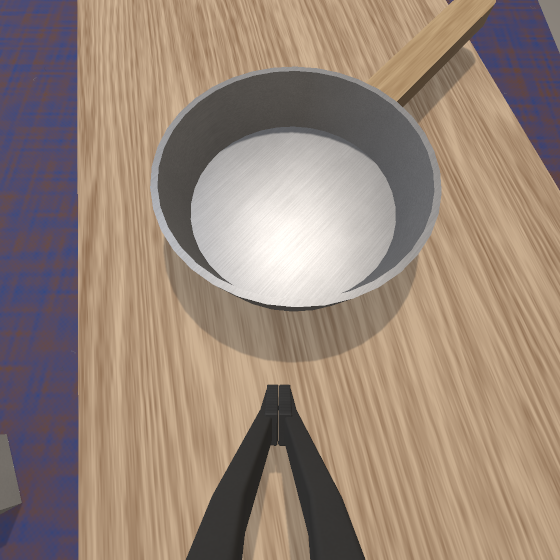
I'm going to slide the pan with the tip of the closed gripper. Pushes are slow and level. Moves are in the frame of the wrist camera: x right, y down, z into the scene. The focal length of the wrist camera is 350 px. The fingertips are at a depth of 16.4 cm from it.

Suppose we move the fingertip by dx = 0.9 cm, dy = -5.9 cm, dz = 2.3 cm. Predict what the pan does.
It slides along with almost no turn.

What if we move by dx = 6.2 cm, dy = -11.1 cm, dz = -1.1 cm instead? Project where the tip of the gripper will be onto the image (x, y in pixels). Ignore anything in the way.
(418, 154)
